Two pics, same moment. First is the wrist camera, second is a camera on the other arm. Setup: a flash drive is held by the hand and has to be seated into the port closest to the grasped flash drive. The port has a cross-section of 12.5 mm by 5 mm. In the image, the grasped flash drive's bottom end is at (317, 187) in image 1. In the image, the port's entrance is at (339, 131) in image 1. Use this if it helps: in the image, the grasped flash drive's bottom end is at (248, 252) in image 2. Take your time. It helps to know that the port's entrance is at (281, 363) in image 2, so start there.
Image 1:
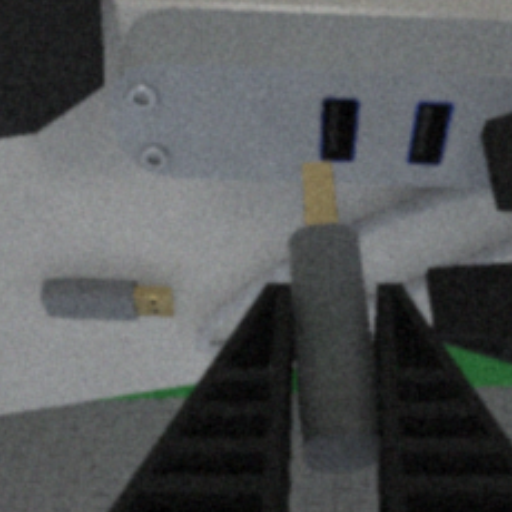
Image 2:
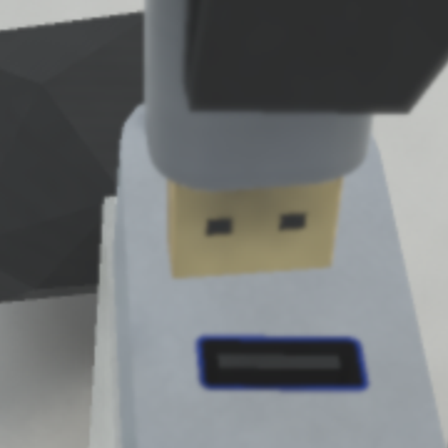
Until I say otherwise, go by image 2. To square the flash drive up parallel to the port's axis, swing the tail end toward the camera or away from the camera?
away

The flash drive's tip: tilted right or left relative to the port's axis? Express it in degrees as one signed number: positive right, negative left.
3

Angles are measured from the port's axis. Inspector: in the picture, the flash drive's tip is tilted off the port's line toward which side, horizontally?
Right

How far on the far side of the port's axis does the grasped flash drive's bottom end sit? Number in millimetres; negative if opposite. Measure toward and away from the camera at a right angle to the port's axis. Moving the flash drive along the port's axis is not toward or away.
2.3

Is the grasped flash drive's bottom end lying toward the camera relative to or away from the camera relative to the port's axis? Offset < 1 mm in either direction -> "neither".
away

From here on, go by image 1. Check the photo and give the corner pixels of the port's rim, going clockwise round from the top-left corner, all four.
(324, 99), (357, 100), (352, 160), (321, 159)

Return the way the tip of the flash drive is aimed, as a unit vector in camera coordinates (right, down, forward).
[-0.08, -0.84, 0.54]

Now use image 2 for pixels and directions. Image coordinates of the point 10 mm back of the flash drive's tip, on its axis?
(254, 159)

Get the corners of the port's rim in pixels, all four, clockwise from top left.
(200, 339), (355, 340), (364, 387), (204, 386)

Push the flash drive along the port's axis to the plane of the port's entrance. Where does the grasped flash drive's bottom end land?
(235, 333)

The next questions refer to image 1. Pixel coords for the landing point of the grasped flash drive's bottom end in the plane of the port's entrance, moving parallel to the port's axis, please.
(318, 146)
